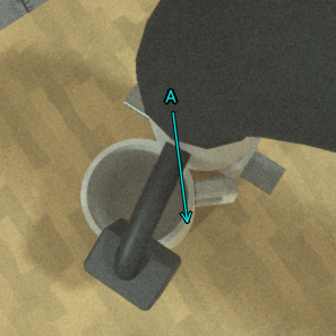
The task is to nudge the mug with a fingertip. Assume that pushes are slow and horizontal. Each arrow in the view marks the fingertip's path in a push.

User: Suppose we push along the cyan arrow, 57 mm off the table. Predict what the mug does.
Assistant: It slides, and turns clockwise by about 40° (seen from above).
